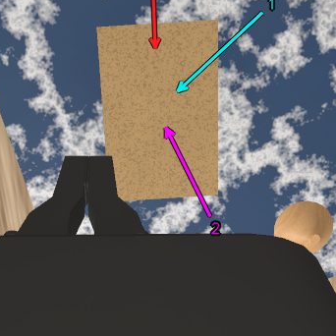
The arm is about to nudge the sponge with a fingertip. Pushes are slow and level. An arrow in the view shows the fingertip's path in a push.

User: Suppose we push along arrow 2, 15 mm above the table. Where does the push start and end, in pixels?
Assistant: From (209, 215) to (166, 128)

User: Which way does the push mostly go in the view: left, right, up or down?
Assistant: up

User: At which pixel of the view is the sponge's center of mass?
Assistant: (157, 111)

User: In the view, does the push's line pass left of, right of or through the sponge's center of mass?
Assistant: Through it

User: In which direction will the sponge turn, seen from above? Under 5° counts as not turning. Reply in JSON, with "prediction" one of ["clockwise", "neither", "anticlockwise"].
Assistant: {"prediction": "neither"}
